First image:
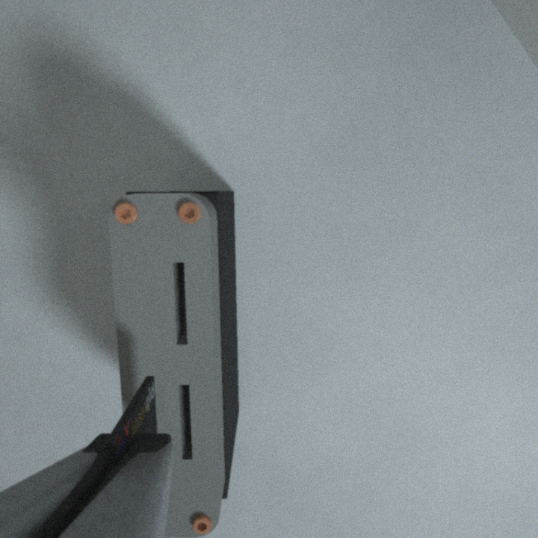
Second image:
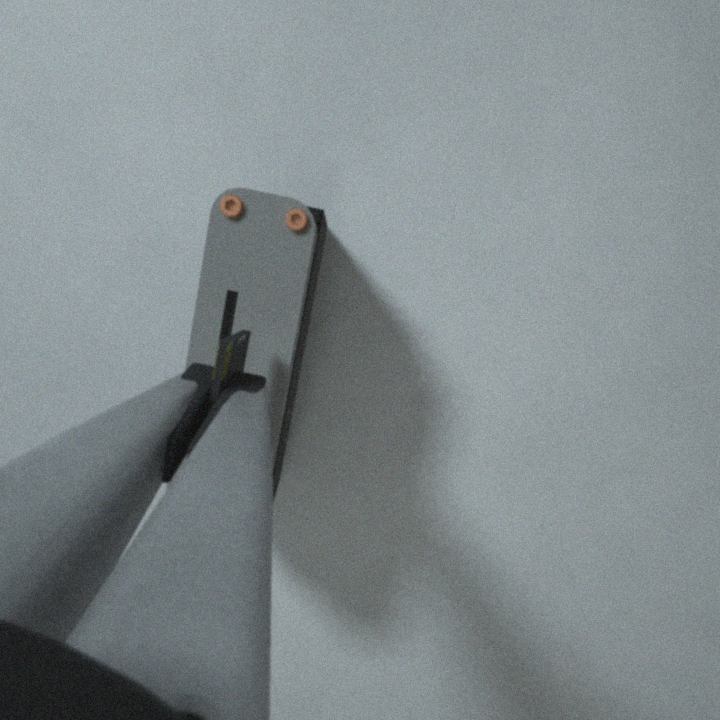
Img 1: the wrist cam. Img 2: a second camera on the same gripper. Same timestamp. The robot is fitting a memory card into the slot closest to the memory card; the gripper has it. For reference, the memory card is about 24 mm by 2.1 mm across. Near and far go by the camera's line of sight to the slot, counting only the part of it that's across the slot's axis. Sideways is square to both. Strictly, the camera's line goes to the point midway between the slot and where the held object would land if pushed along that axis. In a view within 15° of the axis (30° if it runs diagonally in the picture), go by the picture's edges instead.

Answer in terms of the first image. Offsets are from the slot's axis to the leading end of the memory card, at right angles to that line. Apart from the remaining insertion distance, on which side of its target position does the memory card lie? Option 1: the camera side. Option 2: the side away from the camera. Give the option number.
1
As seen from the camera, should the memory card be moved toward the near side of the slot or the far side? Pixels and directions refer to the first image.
far
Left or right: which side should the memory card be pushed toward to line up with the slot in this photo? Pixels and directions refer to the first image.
right
